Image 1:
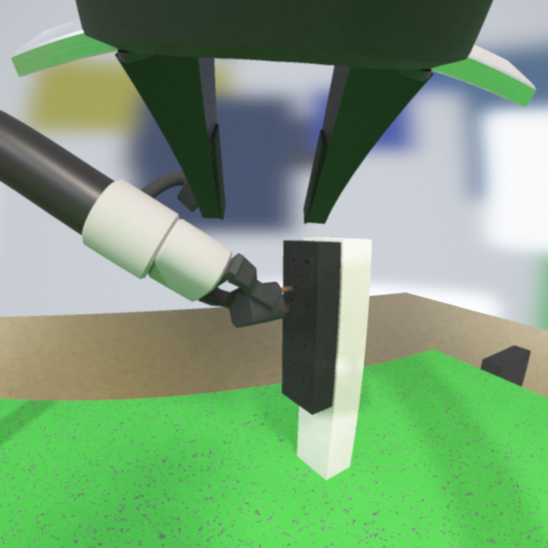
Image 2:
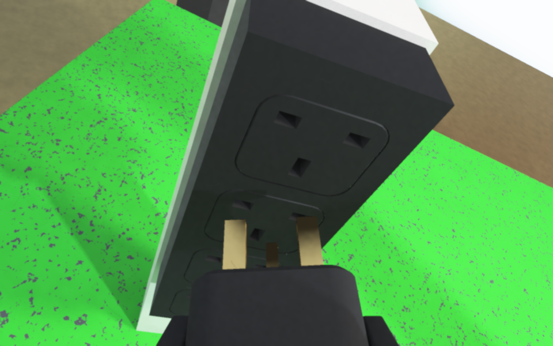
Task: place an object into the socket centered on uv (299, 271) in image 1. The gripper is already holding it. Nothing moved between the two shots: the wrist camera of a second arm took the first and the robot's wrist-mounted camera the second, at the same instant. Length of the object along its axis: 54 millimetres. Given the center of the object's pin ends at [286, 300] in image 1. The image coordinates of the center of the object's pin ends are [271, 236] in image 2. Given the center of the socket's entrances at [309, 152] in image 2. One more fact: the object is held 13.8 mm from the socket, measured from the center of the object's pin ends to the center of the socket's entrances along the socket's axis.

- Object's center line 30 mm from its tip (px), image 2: [275, 329]

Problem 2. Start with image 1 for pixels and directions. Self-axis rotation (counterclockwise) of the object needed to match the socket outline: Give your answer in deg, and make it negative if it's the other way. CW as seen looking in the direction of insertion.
-21.2

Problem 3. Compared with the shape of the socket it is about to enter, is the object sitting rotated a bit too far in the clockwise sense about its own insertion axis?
No

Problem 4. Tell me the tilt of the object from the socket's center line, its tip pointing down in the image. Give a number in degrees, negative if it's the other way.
-0.7
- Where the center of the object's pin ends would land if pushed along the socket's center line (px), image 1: [297, 298]
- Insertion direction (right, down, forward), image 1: [0.83, -0.07, 0.55]
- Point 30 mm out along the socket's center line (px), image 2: [316, 237]

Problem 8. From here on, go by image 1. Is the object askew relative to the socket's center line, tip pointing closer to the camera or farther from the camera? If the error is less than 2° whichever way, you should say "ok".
Farther
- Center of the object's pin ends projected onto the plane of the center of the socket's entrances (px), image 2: [271, 203]

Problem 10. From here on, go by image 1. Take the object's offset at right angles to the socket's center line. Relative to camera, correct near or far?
Near

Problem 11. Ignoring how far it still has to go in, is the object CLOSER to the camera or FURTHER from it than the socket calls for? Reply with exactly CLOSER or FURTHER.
FURTHER
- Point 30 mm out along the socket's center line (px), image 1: [273, 273]
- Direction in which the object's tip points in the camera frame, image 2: [-0.05, -0.76, 0.65]
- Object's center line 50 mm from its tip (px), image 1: [242, 306]

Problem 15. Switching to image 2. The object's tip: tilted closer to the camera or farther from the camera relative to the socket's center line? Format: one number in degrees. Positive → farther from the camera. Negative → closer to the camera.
-1.3

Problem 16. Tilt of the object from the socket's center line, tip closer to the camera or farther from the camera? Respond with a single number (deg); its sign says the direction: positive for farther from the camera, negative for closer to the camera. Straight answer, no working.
-1.3
